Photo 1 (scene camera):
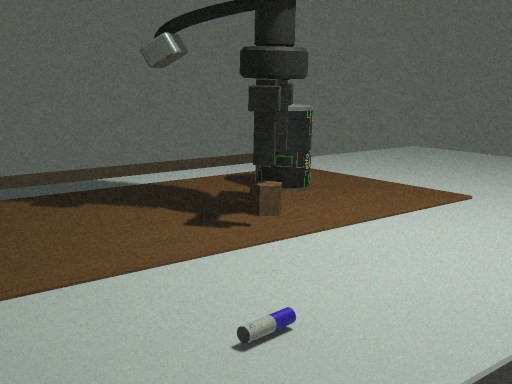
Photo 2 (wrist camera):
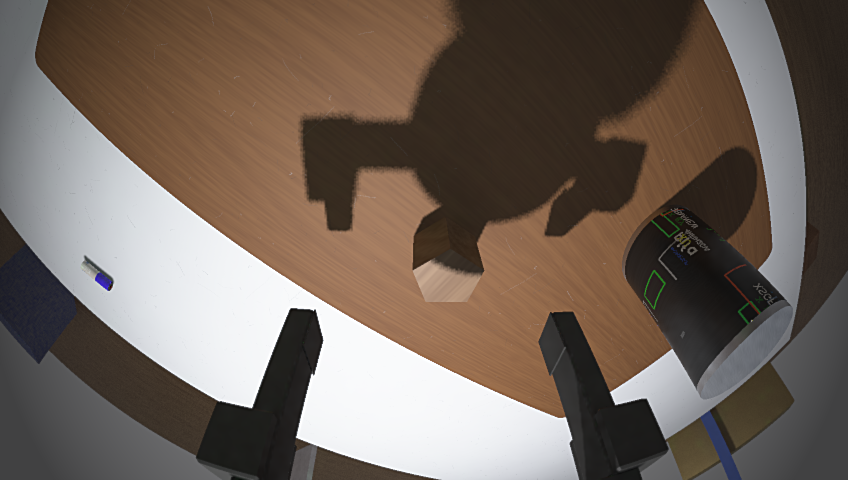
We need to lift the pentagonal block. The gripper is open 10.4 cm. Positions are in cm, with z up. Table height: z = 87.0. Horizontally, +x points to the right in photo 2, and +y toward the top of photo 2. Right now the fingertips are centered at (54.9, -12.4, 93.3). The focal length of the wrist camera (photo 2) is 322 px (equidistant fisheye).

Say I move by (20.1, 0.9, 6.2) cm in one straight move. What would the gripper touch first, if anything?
The can

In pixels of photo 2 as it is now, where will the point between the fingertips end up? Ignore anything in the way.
(793, 352)

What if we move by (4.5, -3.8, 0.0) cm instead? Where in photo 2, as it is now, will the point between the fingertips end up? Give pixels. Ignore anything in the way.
(515, 372)
